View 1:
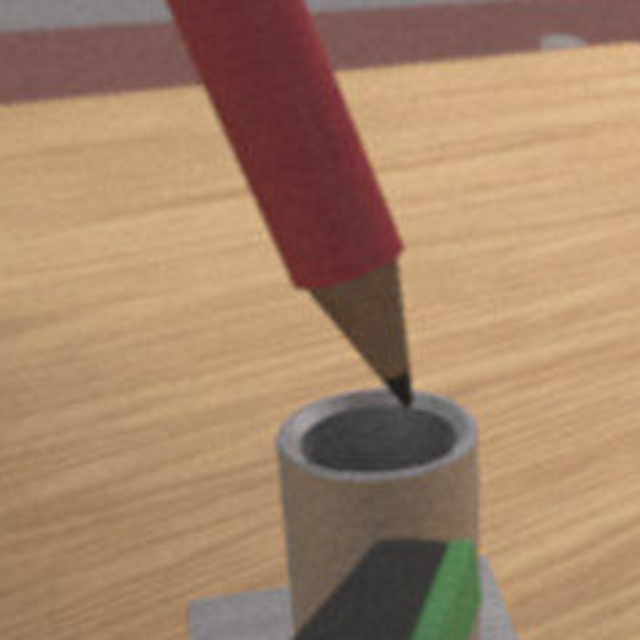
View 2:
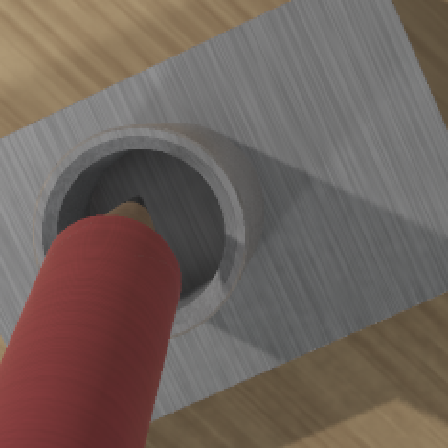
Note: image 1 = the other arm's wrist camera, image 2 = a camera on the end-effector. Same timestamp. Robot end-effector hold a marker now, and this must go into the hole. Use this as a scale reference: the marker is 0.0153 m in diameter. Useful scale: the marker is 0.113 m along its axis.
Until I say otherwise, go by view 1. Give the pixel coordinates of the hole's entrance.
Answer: (379, 429)

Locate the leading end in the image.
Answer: (408, 404)

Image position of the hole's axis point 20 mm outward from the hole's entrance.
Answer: (372, 299)

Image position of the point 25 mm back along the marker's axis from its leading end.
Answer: (338, 239)

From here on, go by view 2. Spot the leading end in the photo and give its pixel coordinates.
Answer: (137, 202)

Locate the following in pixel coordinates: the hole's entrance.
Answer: (139, 235)

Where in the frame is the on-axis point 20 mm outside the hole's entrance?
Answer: (116, 250)

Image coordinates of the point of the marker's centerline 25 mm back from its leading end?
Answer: (107, 294)

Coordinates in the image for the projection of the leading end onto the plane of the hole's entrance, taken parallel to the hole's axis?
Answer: (142, 199)

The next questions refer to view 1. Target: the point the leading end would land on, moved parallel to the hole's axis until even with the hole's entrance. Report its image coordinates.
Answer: (409, 433)

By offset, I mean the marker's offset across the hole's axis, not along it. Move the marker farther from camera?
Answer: Yes

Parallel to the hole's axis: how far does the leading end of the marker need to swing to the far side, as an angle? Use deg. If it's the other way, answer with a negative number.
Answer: 7

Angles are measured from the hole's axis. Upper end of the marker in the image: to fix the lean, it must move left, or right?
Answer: right

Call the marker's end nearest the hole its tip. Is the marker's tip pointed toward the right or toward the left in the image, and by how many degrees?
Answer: Toward the right, 19°

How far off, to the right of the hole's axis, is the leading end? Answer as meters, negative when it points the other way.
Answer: 0.0041

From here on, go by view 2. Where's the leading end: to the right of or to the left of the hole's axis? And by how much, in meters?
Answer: Right, 0.0004 m
